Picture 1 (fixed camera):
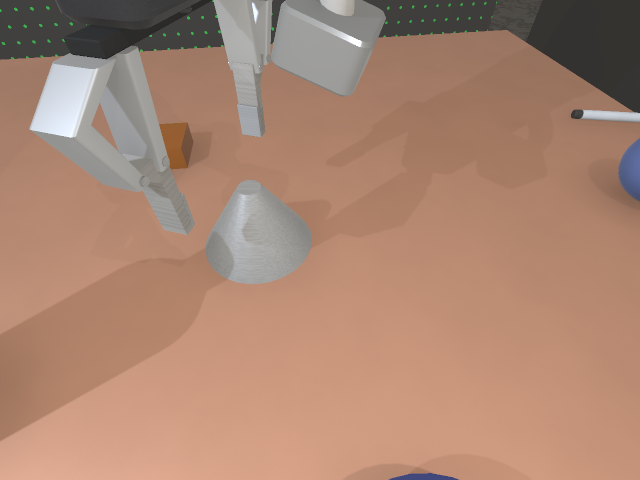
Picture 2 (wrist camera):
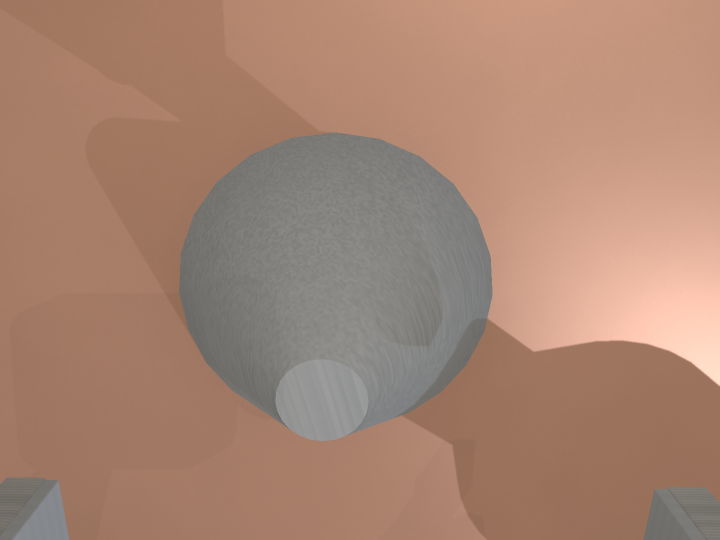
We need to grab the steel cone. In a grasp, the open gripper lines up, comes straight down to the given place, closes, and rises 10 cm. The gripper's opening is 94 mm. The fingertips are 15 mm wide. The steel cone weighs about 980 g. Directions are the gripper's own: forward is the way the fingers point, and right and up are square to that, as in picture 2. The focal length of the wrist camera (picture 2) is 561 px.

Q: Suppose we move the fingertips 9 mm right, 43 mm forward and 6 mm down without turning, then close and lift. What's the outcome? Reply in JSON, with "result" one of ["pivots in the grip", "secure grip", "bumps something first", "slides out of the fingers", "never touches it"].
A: {"result": "slides out of the fingers"}
